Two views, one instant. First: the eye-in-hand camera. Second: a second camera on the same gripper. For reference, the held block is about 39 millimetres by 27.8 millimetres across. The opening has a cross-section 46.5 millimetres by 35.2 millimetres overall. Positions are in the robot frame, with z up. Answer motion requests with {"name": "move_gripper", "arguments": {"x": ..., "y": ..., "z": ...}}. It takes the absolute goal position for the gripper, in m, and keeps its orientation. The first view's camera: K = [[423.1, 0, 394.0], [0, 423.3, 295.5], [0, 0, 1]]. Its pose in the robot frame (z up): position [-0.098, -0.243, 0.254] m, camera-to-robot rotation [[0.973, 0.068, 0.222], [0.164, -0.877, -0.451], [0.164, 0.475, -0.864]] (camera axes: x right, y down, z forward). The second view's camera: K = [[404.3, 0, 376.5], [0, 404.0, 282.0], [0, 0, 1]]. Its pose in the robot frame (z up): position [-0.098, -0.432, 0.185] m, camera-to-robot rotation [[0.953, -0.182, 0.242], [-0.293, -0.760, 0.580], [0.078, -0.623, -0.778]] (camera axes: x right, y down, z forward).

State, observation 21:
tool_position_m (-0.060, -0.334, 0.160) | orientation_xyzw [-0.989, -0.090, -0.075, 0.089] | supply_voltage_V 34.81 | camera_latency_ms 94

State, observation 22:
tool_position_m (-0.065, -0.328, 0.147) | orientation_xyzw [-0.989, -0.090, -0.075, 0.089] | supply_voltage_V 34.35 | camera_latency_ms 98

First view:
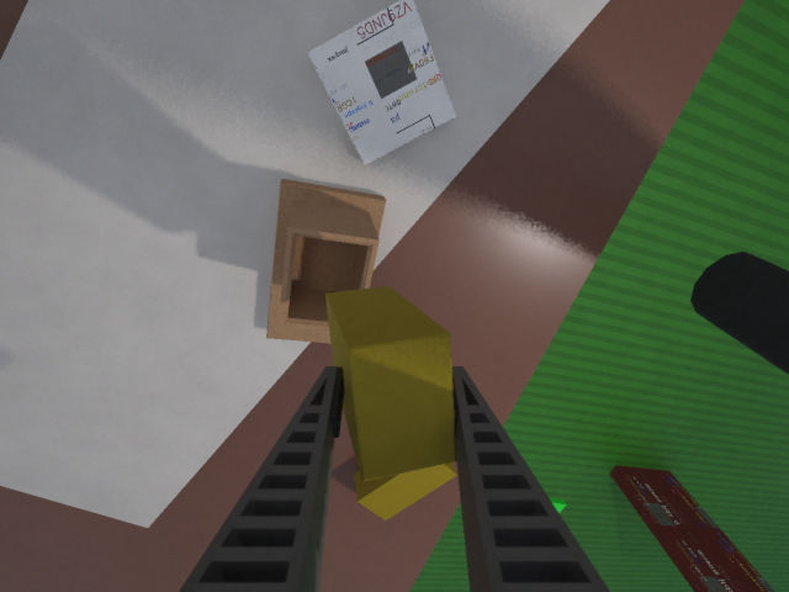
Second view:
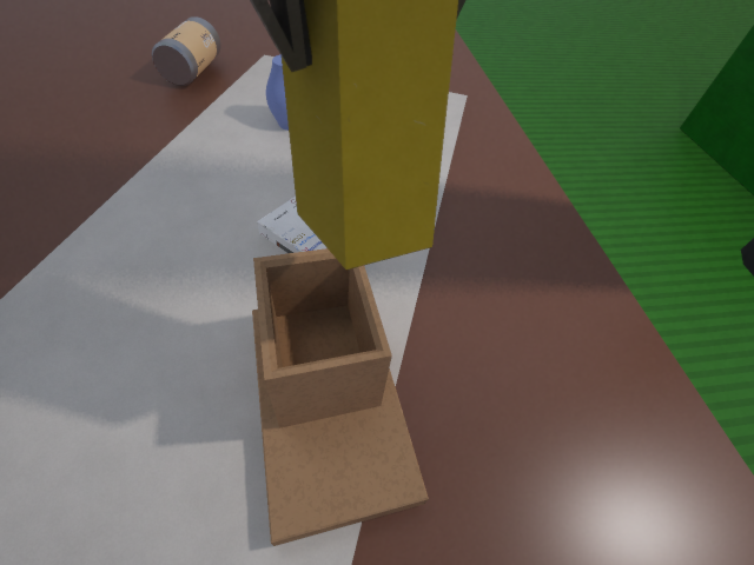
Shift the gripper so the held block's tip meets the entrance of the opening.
{"name": "move_gripper", "arguments": {"x": -0.079, "y": -0.325, "z": 0.109}}
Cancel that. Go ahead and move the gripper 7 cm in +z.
{"name": "move_gripper", "arguments": {"x": -0.065, "y": -0.328, "z": 0.217}}
